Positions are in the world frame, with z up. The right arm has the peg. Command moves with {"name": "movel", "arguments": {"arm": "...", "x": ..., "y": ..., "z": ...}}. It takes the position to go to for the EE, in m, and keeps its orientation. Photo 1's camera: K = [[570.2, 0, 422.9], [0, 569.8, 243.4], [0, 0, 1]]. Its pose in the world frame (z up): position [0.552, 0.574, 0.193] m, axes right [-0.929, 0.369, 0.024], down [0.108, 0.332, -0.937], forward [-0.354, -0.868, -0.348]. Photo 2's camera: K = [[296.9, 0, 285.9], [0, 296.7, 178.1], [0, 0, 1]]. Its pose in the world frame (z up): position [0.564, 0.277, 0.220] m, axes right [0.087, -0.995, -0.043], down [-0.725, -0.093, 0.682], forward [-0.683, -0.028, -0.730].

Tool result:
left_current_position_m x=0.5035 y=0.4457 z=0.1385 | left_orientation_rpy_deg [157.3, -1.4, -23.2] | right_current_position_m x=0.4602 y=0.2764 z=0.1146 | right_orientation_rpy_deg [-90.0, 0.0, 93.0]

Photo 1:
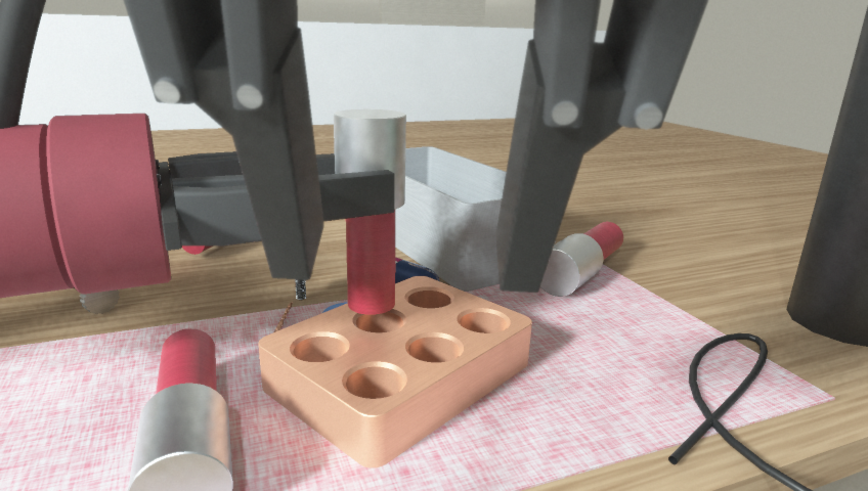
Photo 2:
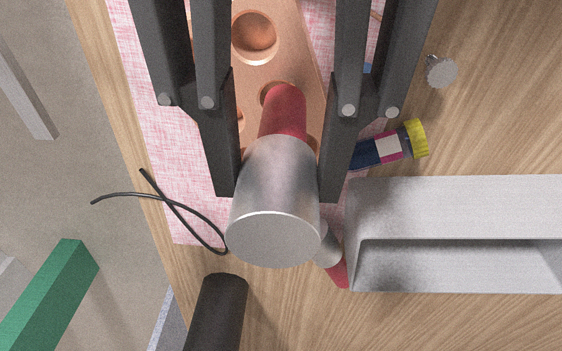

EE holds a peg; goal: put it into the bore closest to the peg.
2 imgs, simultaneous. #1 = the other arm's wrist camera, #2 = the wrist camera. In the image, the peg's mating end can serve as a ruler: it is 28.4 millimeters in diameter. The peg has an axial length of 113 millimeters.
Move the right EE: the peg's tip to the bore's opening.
{"name": "movel", "arguments": {"arm": "right", "x": 0.4565, "y": 0.2806, "z": 0.1054}}
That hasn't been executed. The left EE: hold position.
{"name": "movel", "arguments": {"arm": "left", "x": 0.5035, "y": 0.4457, "z": 0.1385}}
